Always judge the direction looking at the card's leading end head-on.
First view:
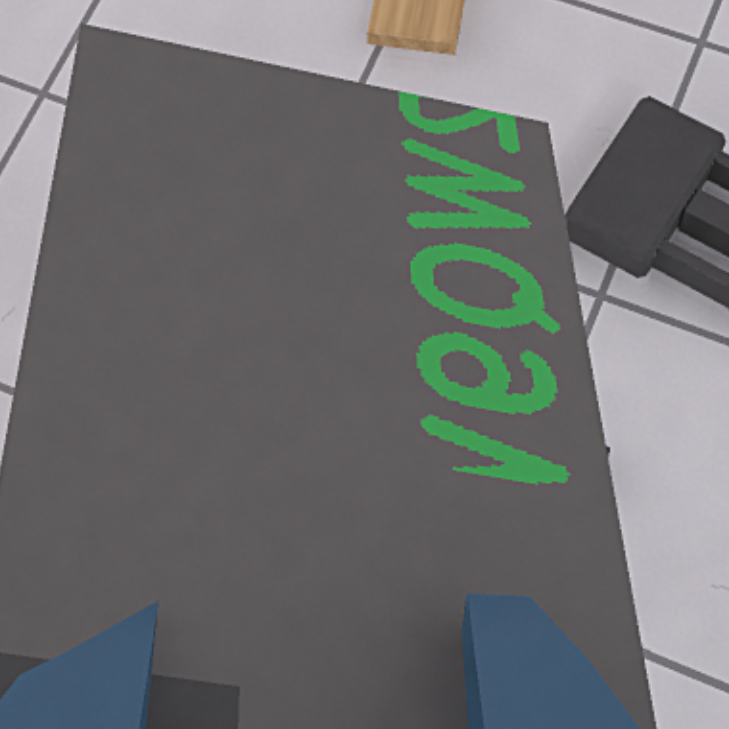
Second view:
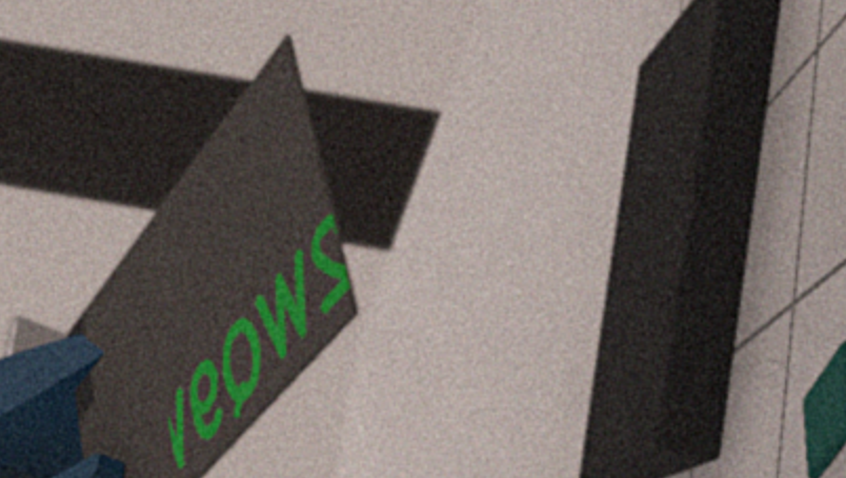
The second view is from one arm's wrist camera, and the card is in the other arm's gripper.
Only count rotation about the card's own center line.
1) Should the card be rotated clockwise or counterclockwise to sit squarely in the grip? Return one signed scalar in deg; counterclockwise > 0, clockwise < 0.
-15
